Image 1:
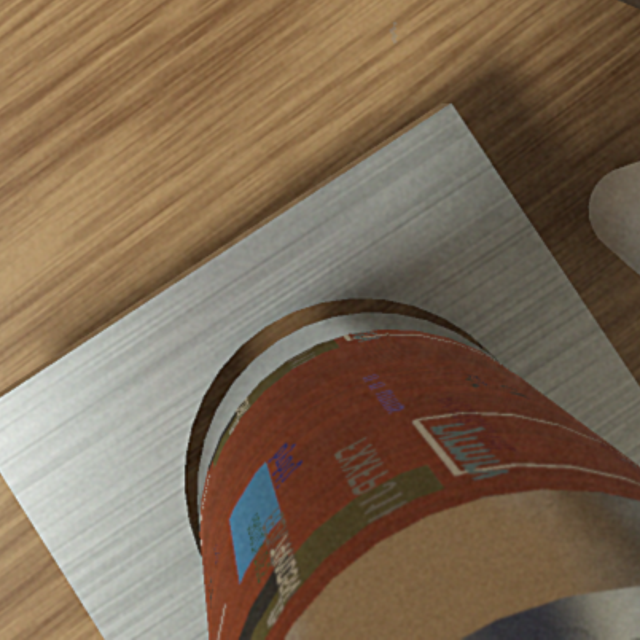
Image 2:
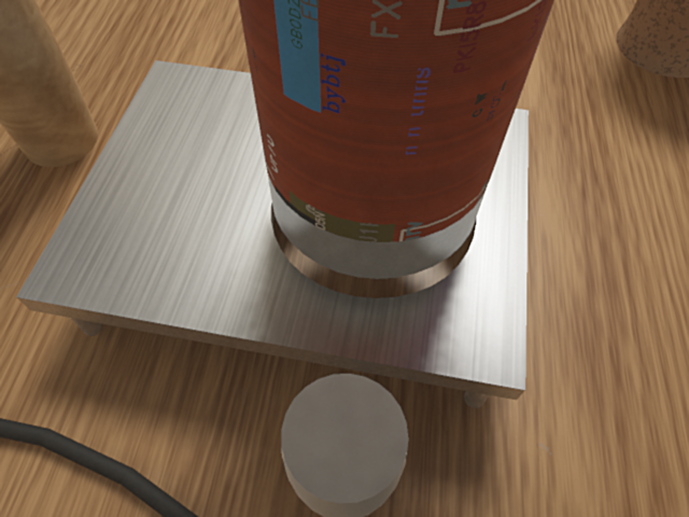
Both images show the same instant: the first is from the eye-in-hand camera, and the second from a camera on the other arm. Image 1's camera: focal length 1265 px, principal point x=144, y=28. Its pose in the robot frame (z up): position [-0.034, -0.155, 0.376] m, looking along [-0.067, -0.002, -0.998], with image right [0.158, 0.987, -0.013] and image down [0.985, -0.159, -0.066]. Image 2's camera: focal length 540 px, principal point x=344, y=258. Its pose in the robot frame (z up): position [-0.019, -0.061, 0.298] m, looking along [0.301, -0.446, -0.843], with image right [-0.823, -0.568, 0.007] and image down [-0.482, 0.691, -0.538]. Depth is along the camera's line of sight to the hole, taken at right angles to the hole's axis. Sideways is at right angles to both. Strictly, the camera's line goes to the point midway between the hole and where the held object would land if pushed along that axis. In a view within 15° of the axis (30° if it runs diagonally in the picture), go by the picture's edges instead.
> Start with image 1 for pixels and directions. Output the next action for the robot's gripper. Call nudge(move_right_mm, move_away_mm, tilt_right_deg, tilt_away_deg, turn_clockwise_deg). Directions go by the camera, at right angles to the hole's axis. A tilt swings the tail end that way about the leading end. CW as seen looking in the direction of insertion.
nudge(-0.6, 0.1, 0, 0, 0)
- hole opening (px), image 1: x=363, y=479
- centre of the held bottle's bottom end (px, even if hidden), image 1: x=373, y=489
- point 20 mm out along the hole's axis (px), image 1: x=389, y=525
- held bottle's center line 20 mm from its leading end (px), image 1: x=400, y=537
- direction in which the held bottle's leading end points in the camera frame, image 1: [0.02, 0.07, 1.00]
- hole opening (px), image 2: x=373, y=207
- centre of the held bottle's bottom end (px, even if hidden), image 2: x=374, y=195
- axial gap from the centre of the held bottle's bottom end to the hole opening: 5.5 mm
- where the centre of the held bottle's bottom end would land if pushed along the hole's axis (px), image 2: x=373, y=209
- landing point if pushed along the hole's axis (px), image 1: x=367, y=477
